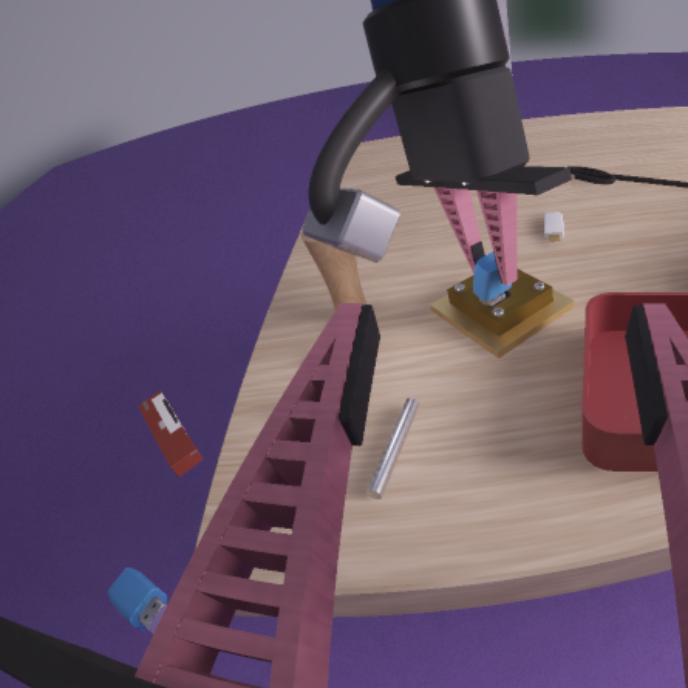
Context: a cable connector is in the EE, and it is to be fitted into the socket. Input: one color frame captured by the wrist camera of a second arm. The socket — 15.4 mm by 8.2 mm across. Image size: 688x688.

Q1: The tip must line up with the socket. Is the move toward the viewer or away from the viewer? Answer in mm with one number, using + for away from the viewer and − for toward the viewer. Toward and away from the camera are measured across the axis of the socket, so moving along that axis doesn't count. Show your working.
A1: Tip at [491, 296], socket at [496, 297]
Gap along the axis ≈ 2.5 mm
Pushed straight in, it lands at [492, 300]
Its miss has a component of 1.9 px toward the viewer
Scale that way ≈ 1.03 px/mm
Offset = 1.9 / 1.03 = 1.8 mm
Answer: 1.8

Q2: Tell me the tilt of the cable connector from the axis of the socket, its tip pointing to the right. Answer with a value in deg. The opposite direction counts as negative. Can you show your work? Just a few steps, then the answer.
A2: Tip at [491, 296]
20 mm back along its center line: [493, 272]
If it were straight, that would be at [487, 267]
The difference has a component of 5.4 px to the right
At about 1.83 px/mm, that's 5.4 / 1.83 = 3.0 mm
Its tail end leans asin(3.0 / 20) = 9° that way, so its tip points to the left
Answer: -9

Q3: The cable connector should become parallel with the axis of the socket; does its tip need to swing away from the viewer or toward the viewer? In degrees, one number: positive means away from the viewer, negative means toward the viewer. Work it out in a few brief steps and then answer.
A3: Tip at [491, 296]
20 mm back along its center line: [493, 272]
If it were straight, that would be at [487, 267]
The difference has a component of 4.7 px toward the viewer
At about 1.0 px/mm, that's 4.7 / 1.0 = 4.7 mm
Its tail end leans asin(4.7 / 20) = 14° that way, so its tip points away from the viewer
Answer: -14

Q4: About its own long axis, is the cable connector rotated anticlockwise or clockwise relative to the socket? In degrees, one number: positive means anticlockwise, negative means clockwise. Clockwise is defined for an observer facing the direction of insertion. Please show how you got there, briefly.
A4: Across its tip, its midline runs from [487, 292] to [496, 300]
Matched to the socket, that would run from [487, 292] to [496, 300]
So it's rolled about 0°
Answer: 0
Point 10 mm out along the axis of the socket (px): [494, 283]
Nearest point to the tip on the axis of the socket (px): [496, 294]
